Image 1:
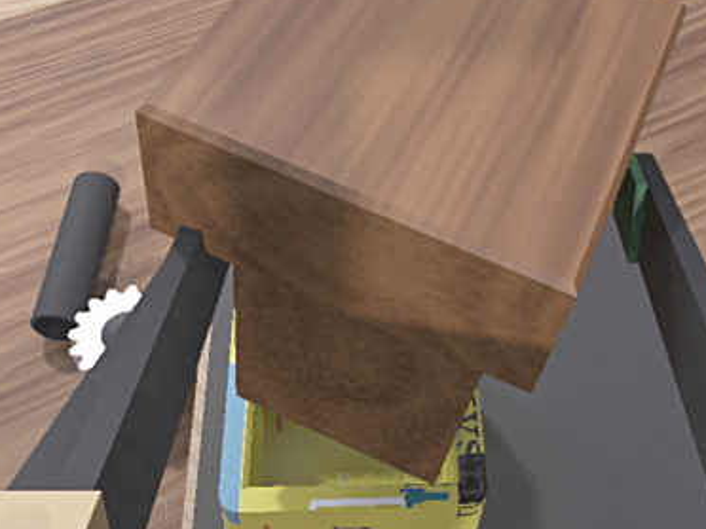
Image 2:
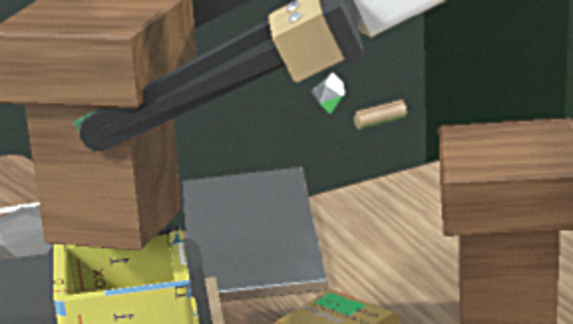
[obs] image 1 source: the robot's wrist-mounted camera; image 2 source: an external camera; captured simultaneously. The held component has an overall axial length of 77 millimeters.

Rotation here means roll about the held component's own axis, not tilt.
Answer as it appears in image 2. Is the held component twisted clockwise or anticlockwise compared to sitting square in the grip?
Clockwise
